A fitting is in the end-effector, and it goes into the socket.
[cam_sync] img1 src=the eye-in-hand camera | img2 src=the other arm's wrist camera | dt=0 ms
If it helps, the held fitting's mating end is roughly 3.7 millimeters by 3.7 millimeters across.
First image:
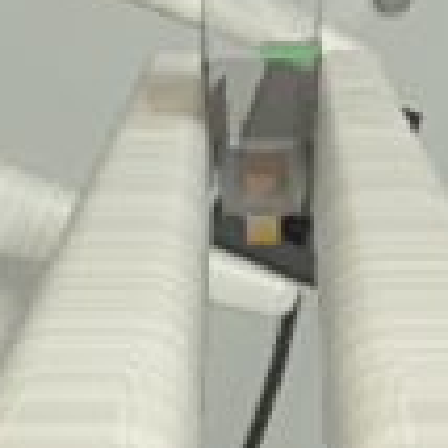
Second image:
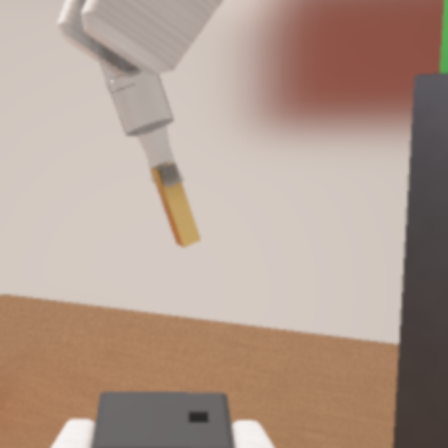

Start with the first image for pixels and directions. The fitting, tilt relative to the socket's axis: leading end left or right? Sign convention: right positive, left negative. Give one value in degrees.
-7
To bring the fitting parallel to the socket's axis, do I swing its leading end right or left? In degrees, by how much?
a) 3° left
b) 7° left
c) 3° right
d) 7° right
d
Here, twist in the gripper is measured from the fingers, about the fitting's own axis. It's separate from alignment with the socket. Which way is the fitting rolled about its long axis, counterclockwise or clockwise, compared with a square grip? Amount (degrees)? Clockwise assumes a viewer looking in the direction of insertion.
Unclear from this view: somewhere between 17° clockwise and 22° counterclockwise. I'd look again from closer, or from another side.
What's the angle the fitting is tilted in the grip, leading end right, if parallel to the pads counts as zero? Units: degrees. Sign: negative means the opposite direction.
0
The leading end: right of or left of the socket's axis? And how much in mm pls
right, 1 mm
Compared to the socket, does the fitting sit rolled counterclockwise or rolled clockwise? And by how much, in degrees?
Hard to tell from this view: probably between 2° clockwise and 37° counterclockwise. A closer look or another angle would help.
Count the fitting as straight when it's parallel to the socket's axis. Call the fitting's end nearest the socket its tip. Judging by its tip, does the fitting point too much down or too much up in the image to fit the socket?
down
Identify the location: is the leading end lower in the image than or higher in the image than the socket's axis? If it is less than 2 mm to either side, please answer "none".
higher
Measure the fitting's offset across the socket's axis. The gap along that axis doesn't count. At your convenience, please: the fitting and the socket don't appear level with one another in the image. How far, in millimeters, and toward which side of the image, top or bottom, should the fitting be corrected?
Toward the bottom, 3 mm
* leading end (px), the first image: (262, 228)
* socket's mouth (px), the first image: (293, 228)
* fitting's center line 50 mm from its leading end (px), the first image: (261, 98)
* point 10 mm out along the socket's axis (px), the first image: (284, 233)
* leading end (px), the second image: (188, 242)
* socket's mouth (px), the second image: (198, 416)
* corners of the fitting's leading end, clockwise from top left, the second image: (176, 244), (193, 236), (201, 240), (184, 248)
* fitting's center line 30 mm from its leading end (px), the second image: (135, 87)
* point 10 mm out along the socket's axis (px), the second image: (199, 375)
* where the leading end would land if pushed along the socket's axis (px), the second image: (185, 417)
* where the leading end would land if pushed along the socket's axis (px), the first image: (298, 209)
